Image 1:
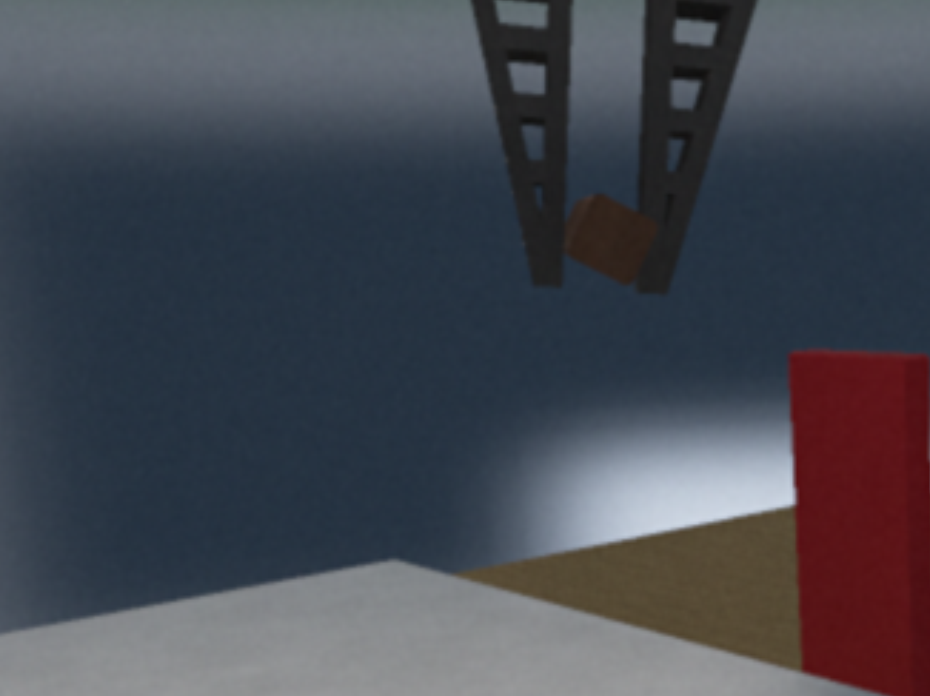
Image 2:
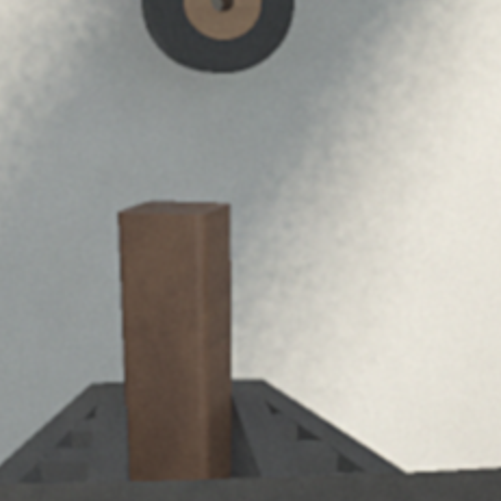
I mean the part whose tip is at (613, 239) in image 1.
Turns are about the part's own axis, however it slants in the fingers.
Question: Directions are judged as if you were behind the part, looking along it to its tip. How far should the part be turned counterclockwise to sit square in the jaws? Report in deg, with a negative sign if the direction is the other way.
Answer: -23
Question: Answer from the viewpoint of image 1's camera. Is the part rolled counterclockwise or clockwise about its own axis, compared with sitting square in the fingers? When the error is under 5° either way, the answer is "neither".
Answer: Clockwise
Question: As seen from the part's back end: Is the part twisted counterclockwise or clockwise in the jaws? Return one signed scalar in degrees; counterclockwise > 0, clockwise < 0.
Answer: 23
